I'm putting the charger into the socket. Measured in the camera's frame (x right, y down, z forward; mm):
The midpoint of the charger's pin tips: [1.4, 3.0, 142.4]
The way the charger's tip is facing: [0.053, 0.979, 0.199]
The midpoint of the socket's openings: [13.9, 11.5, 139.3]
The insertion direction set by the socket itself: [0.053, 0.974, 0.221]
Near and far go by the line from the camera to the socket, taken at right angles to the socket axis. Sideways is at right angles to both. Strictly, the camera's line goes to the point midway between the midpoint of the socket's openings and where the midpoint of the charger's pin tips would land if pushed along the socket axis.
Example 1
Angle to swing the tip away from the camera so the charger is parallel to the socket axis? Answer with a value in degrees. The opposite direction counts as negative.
1

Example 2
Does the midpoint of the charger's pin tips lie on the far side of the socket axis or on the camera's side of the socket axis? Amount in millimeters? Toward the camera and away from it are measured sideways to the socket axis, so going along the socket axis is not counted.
4.3 mm to the far side

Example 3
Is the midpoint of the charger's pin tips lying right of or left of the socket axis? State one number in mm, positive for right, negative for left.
-12.3

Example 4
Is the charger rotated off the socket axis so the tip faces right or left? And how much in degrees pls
0°
